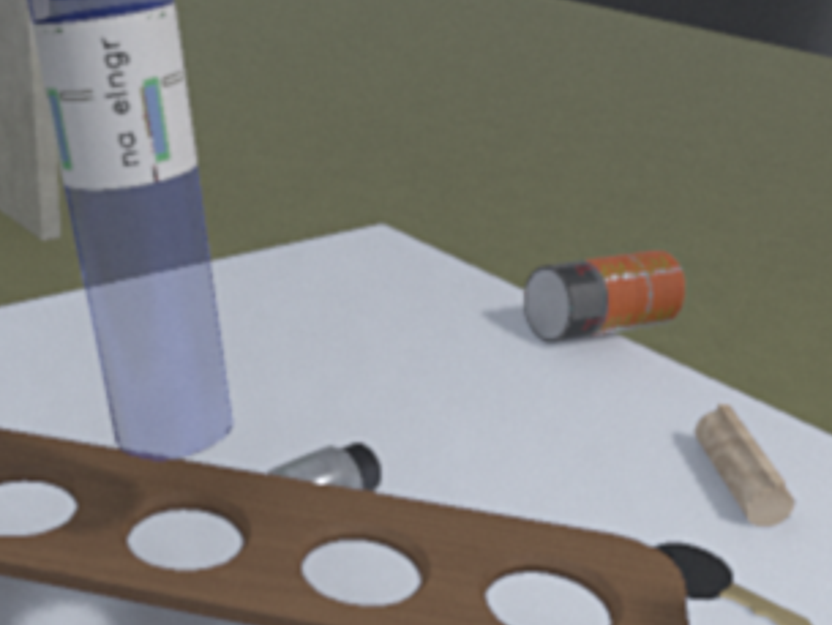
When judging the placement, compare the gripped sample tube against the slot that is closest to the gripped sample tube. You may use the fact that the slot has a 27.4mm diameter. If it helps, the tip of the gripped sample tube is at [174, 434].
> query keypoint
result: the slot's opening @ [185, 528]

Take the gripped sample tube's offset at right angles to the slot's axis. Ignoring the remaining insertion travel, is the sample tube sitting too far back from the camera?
No.
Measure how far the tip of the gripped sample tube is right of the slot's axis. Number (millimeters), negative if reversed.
-2.6
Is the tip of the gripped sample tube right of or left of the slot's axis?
Left
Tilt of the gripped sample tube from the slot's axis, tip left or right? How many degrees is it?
Right, 9 deg
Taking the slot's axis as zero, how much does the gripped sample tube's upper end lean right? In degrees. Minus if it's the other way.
-9
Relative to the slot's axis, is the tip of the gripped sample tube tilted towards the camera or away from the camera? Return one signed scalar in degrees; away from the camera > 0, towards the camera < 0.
-5
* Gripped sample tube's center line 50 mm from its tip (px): [136, 211]
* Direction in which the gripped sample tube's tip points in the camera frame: [0.12, 0.88, 0.47]
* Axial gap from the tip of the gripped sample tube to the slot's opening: 27.1 mm
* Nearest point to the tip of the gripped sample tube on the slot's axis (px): [186, 429]
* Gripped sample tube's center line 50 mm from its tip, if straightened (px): [176, 215]
